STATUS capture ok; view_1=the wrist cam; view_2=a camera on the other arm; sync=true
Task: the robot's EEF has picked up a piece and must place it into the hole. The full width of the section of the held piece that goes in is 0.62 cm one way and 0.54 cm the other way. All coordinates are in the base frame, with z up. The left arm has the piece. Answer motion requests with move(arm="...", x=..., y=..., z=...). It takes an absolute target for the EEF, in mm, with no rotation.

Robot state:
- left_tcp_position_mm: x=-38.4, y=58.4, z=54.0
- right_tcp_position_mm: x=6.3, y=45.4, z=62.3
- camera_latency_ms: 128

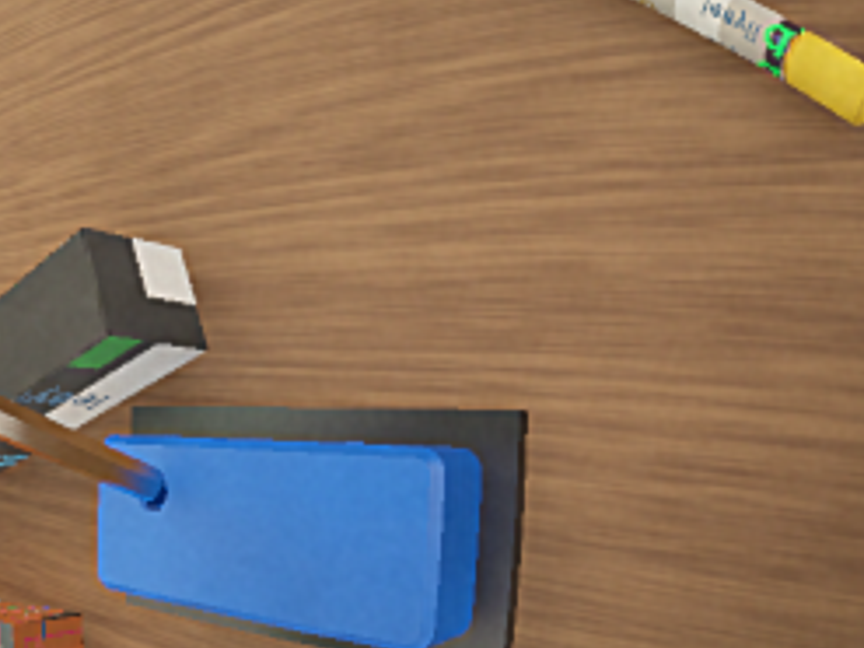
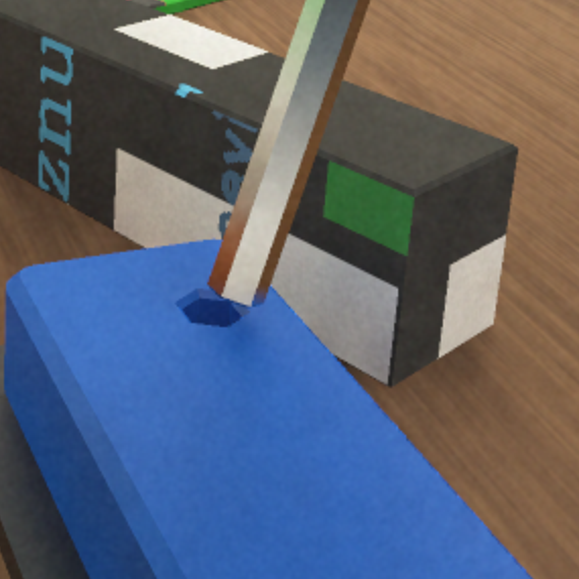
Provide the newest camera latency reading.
128 ms
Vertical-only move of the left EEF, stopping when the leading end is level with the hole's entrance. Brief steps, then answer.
Now at x=-38.4, y=58.4, z=54.0
Move by x=0.0, y=0.0, z=-2.7
x: -38.4 + 0.0 = -38.4
y: 58.4 + 0.0 = 58.4
z: 54.0 - 2.7 = 51.3
=> move(arm="left", x=-38.4, y=58.4, z=51.3)
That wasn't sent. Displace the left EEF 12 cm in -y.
move(arm="left", x=-38.4, y=-61.6, z=54.0)
